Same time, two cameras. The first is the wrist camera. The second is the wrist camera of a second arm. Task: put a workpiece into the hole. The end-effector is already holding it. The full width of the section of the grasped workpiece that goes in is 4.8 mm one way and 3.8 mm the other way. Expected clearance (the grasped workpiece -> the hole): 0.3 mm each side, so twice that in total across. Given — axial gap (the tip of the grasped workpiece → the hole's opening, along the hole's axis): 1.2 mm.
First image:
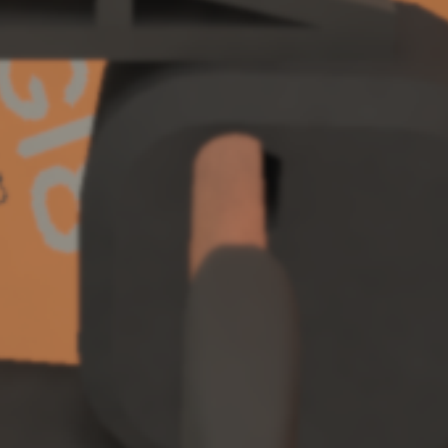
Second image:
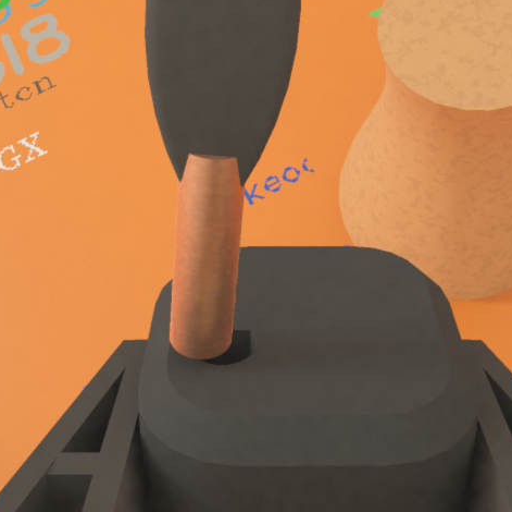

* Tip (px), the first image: (234, 171)
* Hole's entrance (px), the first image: (253, 192)
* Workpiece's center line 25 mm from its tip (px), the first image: (239, 388)
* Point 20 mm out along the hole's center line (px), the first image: (258, 327)
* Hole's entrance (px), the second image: (223, 343)
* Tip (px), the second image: (200, 340)
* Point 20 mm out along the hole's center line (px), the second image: (216, 111)
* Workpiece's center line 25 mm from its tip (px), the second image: (222, 32)
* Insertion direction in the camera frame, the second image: [0.00, 0.92, 0.39]
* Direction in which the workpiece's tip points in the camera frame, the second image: [-0.09, 0.92, 0.39]
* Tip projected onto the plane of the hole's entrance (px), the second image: (201, 352)
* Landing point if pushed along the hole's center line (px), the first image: (234, 164)
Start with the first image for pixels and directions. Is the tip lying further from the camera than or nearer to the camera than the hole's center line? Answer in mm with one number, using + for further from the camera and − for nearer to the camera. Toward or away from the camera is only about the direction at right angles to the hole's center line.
-1.8
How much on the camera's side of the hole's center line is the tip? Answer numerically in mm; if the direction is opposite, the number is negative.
+1.8
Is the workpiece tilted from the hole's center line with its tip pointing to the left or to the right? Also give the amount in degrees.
0.0 degrees
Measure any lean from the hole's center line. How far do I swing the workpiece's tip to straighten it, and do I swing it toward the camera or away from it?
5.2°, away from the camera
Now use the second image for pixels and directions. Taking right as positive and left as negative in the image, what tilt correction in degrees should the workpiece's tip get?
5.2°
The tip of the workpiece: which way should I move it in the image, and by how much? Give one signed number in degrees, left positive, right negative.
-5.2°
